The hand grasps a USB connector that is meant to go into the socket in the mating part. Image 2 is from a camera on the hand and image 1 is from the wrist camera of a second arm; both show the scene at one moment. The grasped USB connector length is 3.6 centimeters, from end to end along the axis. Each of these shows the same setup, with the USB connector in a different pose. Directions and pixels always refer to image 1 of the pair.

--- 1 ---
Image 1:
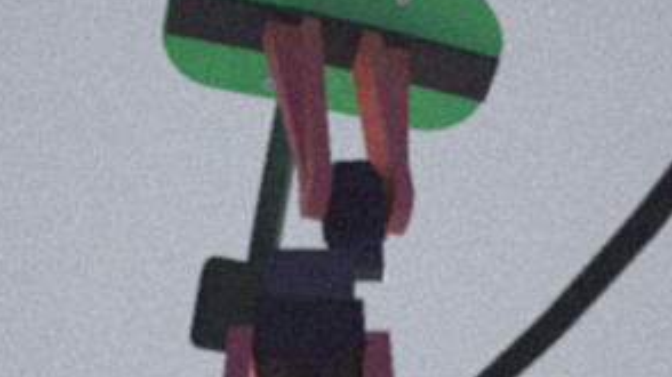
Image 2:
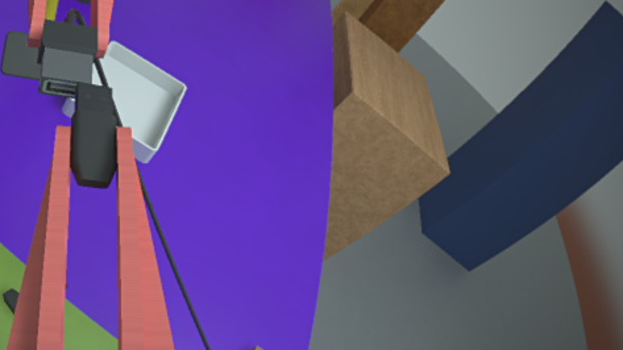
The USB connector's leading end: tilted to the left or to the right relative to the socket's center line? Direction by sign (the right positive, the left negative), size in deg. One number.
0

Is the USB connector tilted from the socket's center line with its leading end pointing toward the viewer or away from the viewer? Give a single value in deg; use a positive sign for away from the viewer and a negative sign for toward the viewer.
0

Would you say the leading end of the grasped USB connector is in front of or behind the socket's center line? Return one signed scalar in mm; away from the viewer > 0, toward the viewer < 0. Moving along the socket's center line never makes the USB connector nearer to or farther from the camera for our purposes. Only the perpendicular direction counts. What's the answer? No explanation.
3.5
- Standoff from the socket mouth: 0.2 mm

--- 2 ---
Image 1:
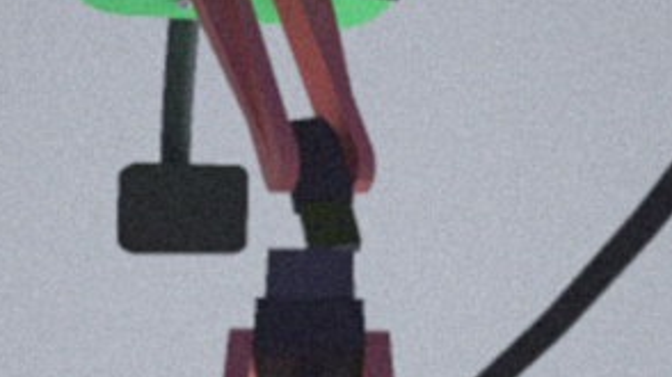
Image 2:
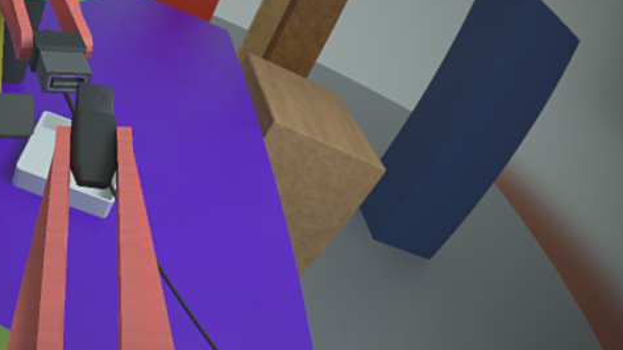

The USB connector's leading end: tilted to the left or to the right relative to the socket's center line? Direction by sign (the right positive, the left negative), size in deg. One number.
11

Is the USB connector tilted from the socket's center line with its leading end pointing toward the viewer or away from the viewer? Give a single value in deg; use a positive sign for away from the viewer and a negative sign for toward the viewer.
17

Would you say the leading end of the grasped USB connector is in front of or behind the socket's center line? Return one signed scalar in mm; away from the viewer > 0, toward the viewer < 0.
7.3
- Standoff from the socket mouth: 11.5 mm

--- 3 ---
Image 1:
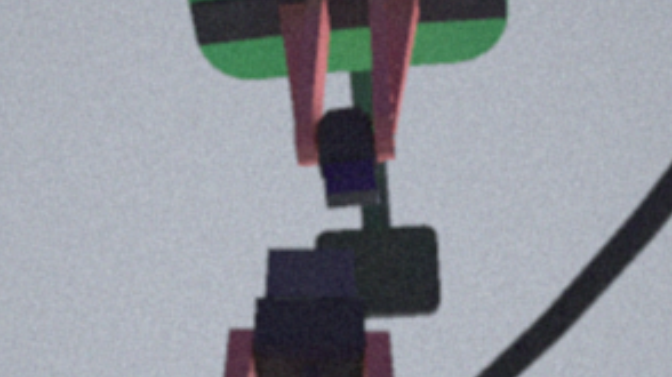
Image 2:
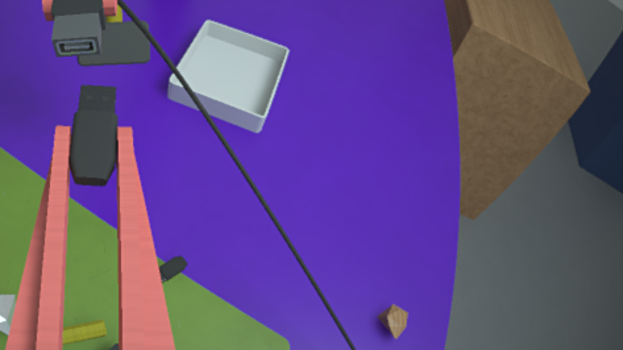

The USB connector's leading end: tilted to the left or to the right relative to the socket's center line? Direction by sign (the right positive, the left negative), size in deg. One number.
2

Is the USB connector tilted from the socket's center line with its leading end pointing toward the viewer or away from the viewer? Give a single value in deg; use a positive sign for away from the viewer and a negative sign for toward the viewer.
-3

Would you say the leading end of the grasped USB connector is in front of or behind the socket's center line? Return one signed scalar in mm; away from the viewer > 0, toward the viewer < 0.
1.1
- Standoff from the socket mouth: 21.5 mm

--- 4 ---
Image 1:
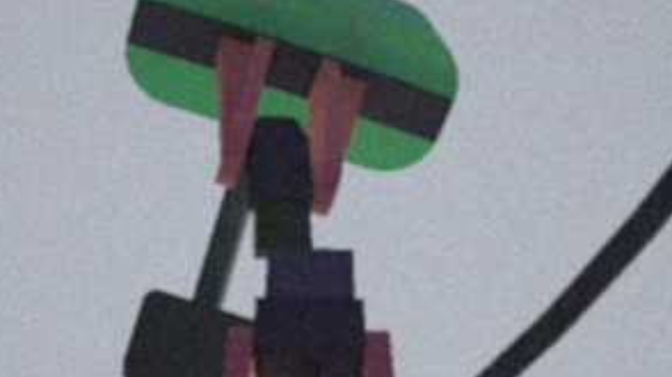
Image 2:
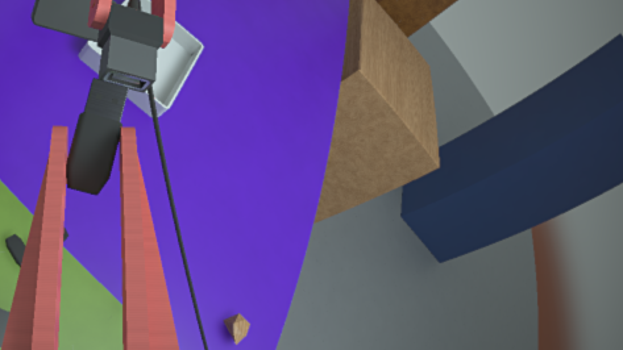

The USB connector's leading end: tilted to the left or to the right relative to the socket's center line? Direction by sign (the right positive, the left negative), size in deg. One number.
5

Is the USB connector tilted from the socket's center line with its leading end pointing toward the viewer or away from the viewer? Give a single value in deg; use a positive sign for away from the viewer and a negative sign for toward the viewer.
14
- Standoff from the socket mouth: 2.9 mm

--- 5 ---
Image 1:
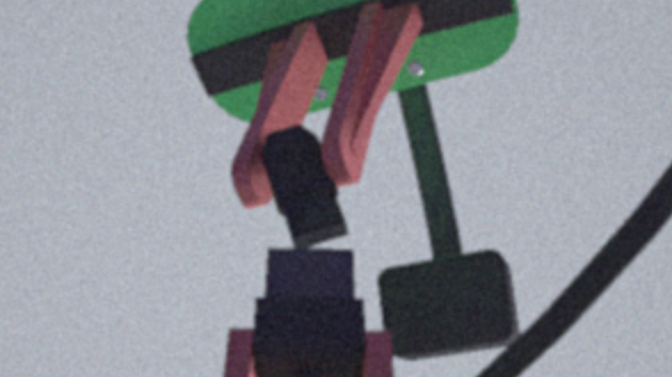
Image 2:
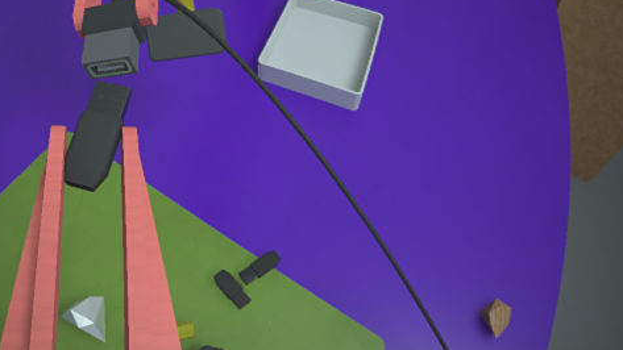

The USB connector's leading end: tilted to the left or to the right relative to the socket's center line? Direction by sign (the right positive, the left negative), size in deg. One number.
14

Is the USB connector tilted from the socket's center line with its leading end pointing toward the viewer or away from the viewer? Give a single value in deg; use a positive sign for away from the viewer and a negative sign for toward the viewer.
1

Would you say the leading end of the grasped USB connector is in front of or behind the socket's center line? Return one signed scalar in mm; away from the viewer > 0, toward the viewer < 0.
-1.0
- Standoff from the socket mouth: 7.4 mm

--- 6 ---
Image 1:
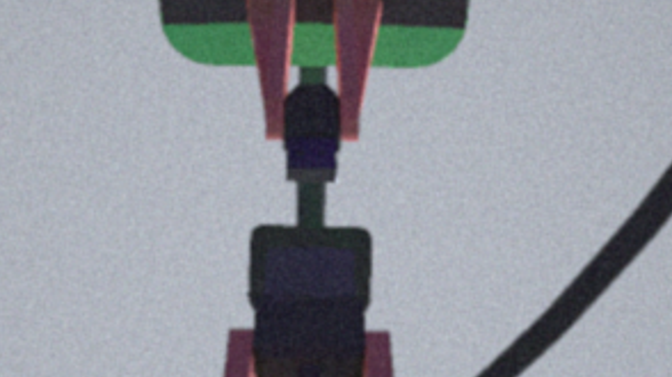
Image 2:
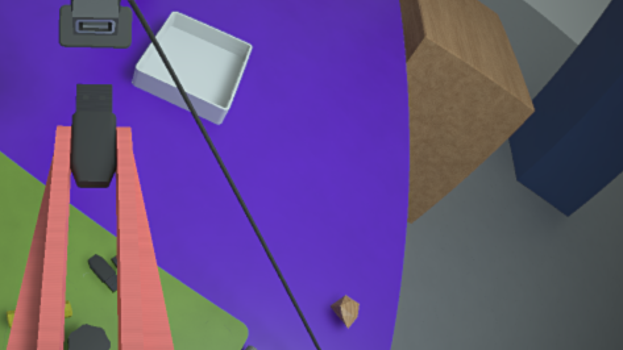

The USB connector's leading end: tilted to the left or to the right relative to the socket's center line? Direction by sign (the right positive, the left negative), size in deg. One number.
0

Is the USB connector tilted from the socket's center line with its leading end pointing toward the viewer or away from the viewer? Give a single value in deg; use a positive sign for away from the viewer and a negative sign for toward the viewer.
0

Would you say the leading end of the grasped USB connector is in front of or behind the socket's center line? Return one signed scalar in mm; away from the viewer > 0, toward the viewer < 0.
0.0
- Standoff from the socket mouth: 29.0 mm
